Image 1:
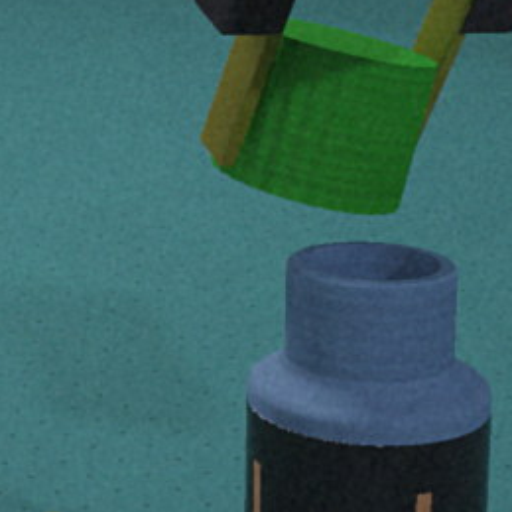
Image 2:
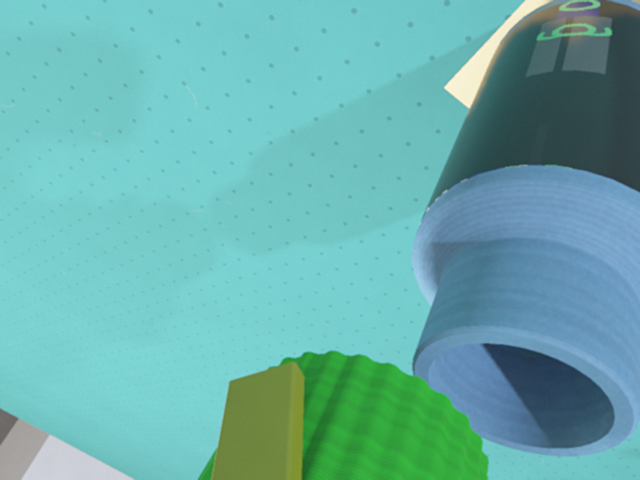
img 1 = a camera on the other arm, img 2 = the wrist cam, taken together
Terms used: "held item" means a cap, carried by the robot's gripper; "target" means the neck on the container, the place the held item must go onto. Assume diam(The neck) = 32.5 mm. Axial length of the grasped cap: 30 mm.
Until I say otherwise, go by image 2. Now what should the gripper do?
Swing the cap's rear end 3° left and 13° farther from the camera, pivoting on its leading end. Move the cap 20.0 mm right and 9.2 mm closer to the camera. Then slide it straight on.
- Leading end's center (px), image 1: x=304, y=182
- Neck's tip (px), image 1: x=371, y=261
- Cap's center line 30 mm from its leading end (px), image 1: x=341, y=40
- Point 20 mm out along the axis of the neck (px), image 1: x=374, y=159
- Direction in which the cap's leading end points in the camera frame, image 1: [-0.23, 0.96, 0.19]
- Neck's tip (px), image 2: x=514, y=399
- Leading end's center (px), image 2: x=362, y=443
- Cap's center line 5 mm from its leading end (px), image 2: x=352, y=470
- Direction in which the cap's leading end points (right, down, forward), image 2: [0.33, -0.51, 0.79]
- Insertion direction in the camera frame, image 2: [0.39, -0.67, 0.63]
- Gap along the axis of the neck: 11.4 mm
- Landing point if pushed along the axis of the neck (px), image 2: x=385, y=384
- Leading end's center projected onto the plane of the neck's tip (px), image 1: x=302, y=237
